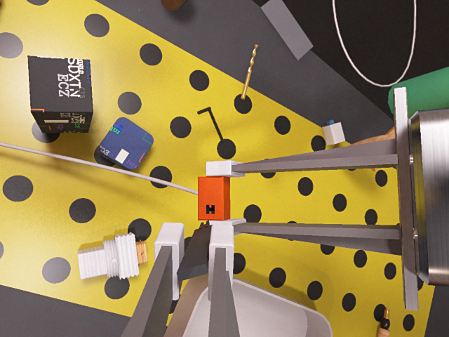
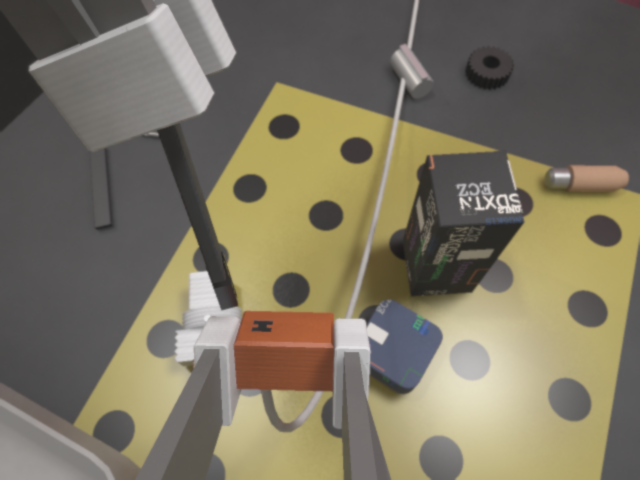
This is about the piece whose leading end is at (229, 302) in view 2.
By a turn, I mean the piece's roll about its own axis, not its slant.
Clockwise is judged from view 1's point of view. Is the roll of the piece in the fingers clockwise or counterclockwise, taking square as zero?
counterclockwise
